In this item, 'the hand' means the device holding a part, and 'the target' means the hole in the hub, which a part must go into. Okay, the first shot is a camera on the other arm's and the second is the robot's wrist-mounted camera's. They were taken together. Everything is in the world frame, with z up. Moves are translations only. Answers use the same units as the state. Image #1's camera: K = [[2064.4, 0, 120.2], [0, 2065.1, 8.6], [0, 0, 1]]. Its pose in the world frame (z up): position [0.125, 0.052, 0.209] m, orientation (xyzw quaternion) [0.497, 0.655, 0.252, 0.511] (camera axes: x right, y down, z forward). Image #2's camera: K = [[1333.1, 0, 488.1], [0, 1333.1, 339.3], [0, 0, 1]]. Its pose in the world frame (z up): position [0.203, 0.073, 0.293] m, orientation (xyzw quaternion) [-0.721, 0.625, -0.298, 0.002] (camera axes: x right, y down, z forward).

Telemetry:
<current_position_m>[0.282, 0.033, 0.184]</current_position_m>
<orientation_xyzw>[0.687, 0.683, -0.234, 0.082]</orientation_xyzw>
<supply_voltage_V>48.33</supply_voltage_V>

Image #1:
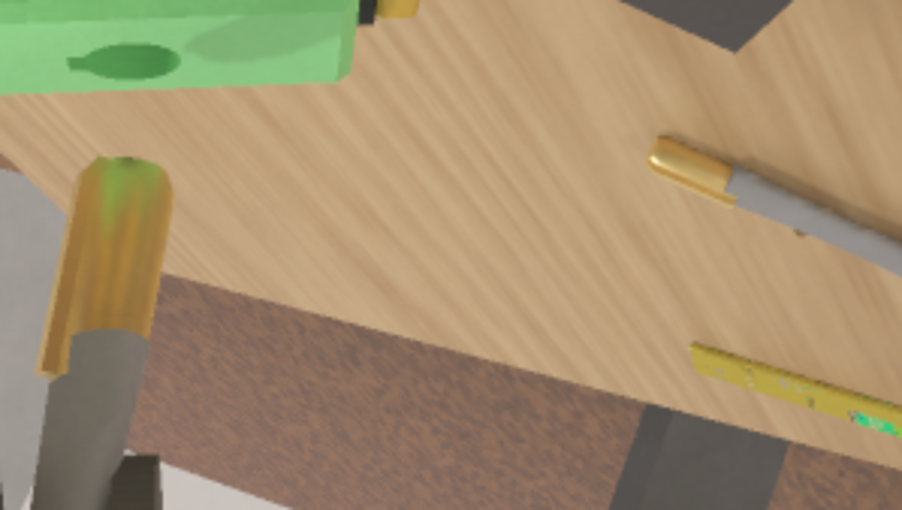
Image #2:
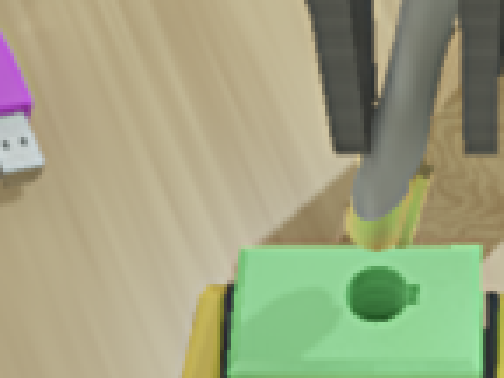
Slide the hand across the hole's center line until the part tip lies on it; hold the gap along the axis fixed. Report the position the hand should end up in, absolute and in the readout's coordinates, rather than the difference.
[0.278, 0.033, 0.184]
